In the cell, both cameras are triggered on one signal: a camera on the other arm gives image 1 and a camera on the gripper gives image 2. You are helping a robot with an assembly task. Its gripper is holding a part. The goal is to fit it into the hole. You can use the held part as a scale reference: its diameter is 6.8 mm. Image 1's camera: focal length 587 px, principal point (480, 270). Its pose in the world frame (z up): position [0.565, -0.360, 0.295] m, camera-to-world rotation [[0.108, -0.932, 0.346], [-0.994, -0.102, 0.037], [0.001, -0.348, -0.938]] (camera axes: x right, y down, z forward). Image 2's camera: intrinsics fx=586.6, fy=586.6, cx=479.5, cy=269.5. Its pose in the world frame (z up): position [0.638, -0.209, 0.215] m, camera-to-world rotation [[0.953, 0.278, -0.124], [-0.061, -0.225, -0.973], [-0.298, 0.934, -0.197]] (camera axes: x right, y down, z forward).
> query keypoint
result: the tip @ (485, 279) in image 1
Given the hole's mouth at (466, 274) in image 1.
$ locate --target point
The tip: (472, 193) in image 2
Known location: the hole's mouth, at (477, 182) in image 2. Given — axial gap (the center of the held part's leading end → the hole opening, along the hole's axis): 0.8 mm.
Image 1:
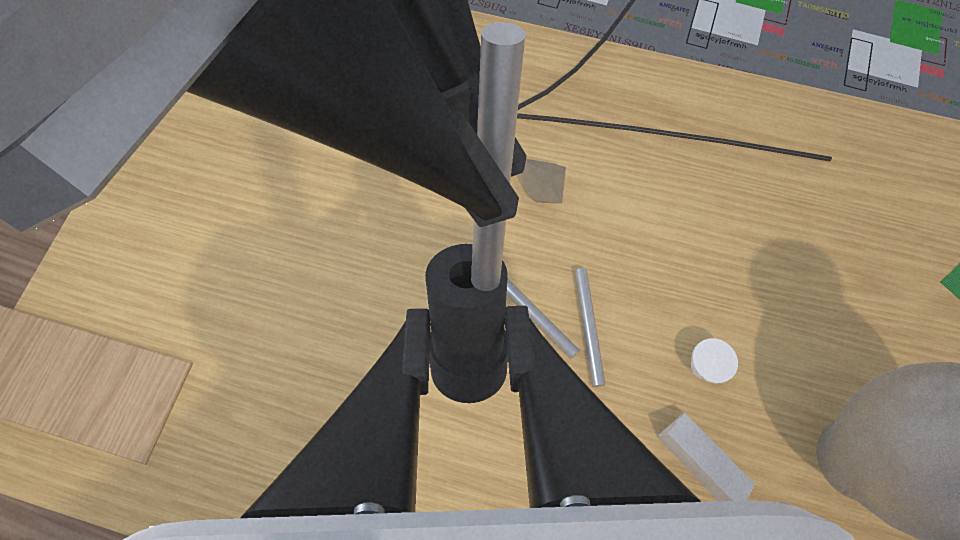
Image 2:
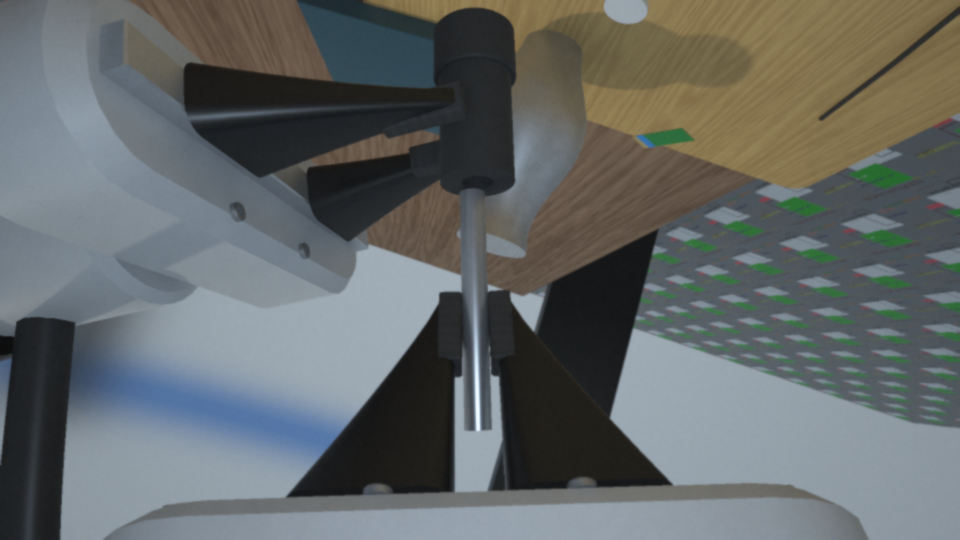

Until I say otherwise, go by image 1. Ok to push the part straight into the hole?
No. Swing the part's tail end 2° to the left, pivoting on its tip. Move the part 0.0045 m to the left and 0.0023 m further from the camera. Then slide it straight in.

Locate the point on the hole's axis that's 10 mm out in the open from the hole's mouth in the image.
(465, 246)

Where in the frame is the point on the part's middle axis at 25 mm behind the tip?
(491, 202)

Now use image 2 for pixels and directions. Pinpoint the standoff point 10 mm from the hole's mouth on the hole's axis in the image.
(478, 219)

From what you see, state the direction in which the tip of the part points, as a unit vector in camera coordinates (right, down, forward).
[-0.03, -0.97, 0.23]

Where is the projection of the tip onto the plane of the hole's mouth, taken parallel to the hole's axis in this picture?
(472, 190)

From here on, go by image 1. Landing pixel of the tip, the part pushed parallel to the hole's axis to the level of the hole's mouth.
(485, 281)

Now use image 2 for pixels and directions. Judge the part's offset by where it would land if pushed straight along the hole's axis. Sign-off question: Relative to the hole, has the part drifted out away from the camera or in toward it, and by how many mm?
Out away from the camera, 4.8 mm

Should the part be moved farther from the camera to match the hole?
No
